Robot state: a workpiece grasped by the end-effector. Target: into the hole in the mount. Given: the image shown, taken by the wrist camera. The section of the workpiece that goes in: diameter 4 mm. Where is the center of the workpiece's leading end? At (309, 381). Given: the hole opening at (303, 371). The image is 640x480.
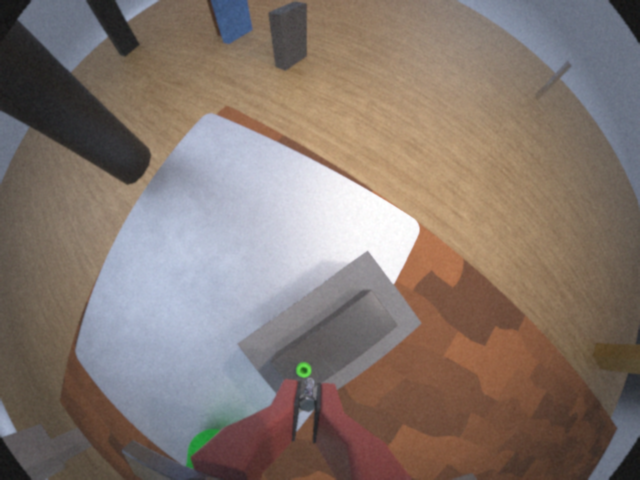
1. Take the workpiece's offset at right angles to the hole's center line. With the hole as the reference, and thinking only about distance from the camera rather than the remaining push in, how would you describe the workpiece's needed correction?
Closer to the camera

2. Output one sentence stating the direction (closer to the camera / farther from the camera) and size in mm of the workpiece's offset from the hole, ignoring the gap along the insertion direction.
The workpiece is 1 mm farther from the camera.

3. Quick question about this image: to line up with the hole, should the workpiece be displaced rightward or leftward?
It should be displaced leftward.

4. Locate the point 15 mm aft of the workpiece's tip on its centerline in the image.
(308, 392)

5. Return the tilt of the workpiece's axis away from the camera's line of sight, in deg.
21°

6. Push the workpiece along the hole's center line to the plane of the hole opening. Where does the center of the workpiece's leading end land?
(309, 373)

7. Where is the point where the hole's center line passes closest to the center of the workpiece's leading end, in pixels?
(302, 378)
